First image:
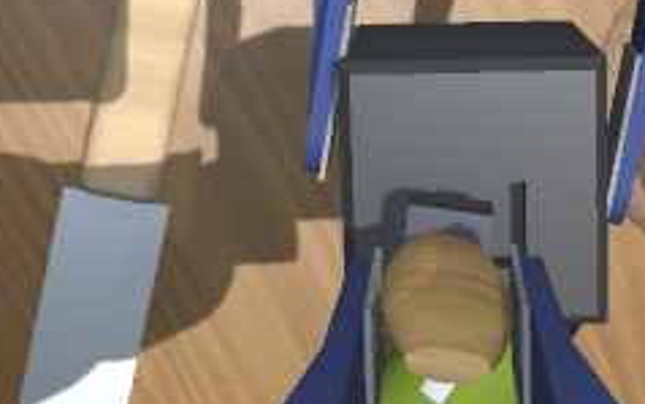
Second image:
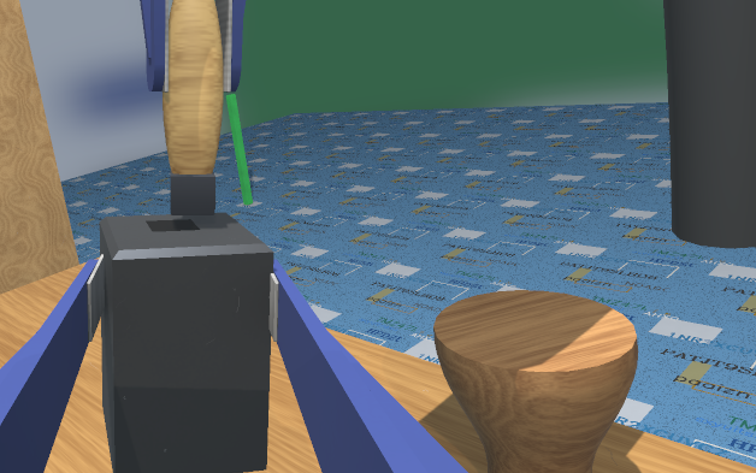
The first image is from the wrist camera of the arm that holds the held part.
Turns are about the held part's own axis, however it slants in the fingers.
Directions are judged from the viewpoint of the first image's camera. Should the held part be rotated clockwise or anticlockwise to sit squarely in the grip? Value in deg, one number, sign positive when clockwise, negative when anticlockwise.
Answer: -10
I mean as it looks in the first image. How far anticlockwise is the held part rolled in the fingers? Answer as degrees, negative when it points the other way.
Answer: -10
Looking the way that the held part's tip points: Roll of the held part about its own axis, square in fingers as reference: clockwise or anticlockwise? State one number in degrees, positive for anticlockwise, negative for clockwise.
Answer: -10
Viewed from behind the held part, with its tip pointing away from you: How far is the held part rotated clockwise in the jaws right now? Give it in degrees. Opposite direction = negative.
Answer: 10
